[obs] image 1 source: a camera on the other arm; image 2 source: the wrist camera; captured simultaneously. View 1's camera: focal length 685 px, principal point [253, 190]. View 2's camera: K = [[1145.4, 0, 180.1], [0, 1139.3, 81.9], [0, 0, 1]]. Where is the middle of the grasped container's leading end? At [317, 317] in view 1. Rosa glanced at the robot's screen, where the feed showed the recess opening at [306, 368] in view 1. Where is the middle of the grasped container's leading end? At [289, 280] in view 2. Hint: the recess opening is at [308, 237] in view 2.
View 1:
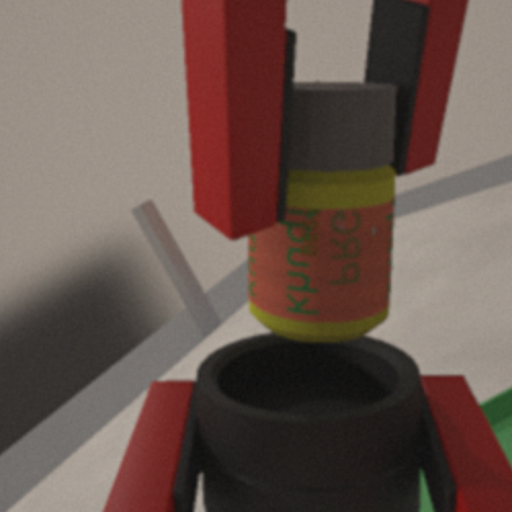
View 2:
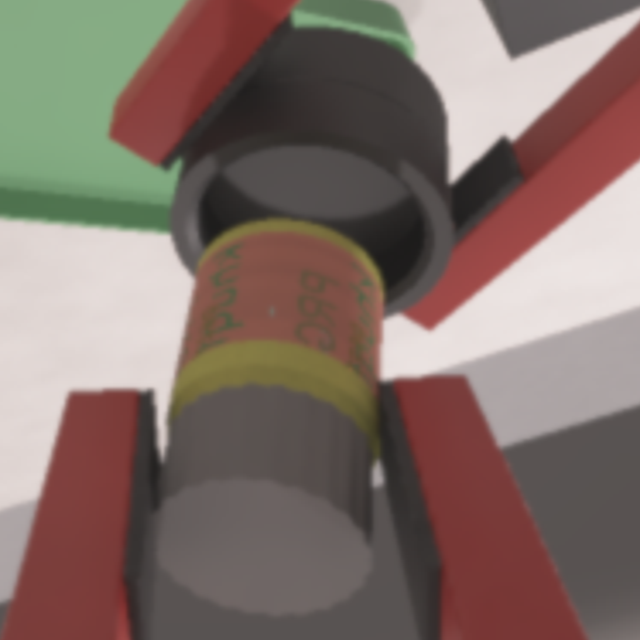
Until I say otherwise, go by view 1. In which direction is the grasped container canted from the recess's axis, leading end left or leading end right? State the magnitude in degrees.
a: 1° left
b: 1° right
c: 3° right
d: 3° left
d

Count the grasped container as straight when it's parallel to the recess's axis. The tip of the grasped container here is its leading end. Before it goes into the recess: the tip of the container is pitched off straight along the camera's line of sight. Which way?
Away from the lens

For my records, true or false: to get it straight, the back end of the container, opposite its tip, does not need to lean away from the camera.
False

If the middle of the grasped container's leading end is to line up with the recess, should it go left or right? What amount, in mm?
2.2 mm left

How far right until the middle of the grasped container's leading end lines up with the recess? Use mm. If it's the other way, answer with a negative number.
-2.2
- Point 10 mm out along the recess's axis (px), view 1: [305, 313]
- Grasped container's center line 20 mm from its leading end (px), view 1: [320, 205]
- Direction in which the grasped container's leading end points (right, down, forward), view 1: [0.00, 0.98, 0.21]
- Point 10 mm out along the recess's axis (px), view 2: [303, 292]
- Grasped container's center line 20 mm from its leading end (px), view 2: [275, 399]
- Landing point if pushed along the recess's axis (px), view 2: [294, 230]
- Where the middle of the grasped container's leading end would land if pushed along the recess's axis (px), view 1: [319, 367]

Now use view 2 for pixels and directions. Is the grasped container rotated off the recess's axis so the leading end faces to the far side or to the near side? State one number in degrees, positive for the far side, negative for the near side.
+4

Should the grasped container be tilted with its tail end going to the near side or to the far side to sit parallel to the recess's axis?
Far side

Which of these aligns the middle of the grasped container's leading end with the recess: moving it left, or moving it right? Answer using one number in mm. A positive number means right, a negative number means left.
+2.0

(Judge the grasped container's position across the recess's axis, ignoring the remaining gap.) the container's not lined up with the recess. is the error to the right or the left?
to the left
